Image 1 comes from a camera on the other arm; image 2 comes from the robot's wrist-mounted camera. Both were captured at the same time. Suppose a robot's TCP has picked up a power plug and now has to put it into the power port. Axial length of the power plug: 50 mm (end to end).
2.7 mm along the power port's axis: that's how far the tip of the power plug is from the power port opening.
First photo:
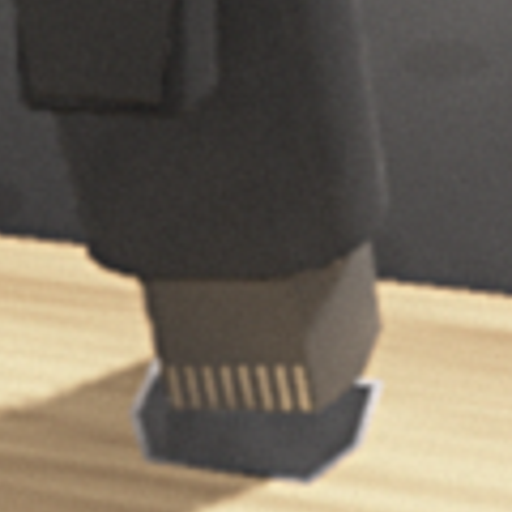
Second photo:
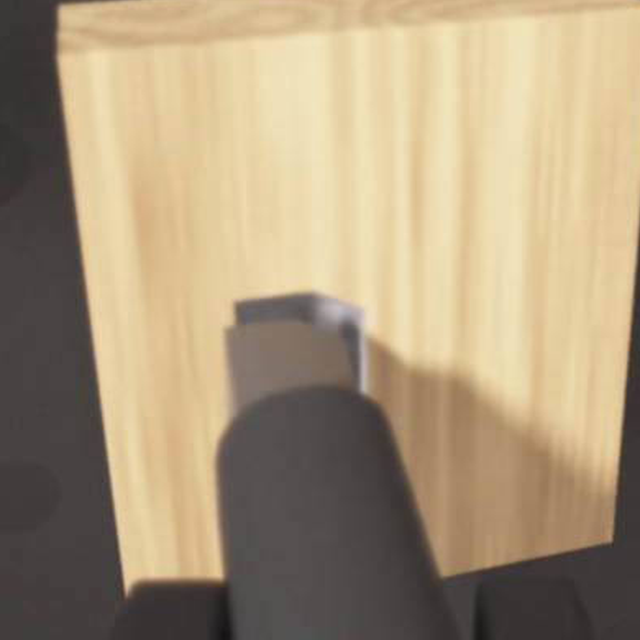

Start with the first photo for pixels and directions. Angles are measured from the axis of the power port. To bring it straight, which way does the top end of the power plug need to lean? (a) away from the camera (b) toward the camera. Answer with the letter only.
b

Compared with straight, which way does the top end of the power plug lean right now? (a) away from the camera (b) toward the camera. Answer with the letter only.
a

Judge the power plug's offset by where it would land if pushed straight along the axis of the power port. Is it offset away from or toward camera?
Away

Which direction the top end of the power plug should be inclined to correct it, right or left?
It should be inclined to the right.

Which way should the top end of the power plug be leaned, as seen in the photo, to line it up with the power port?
Right
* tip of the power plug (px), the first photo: (263, 370)
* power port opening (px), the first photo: (248, 418)
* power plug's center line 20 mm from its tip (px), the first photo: (214, 124)
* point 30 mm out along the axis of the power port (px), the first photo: (234, 51)
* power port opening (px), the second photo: (303, 370)
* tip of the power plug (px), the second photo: (283, 384)
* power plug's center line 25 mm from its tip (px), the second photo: (331, 610)
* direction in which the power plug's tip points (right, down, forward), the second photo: [-0.21, -0.50, 0.84]
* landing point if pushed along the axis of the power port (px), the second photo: (278, 369)
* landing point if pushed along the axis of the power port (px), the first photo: (264, 399)
